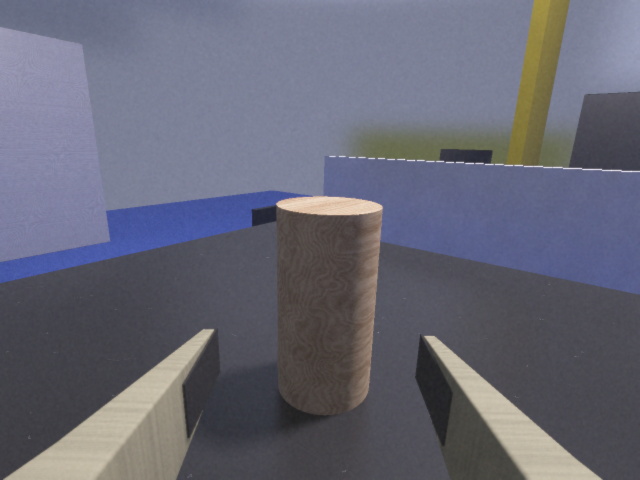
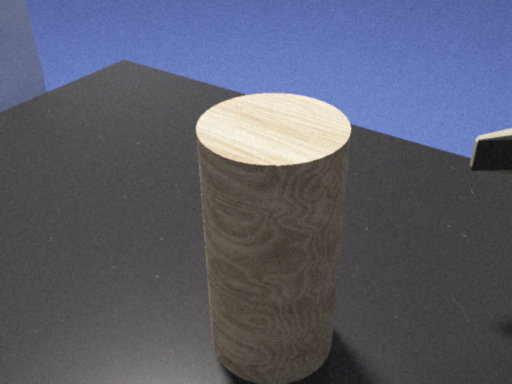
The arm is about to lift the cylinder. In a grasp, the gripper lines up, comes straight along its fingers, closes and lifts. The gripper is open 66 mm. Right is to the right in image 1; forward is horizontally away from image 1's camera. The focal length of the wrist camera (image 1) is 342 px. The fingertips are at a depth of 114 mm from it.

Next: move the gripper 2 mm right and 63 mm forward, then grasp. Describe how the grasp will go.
The fingers miss it, and close on air.

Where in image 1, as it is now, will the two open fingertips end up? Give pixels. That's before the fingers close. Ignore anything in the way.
(258, 278) and (387, 282)

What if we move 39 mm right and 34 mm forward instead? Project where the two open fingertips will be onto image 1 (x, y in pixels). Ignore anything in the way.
(331, 306) and (485, 310)

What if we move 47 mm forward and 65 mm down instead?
(251, 407) and (379, 411)
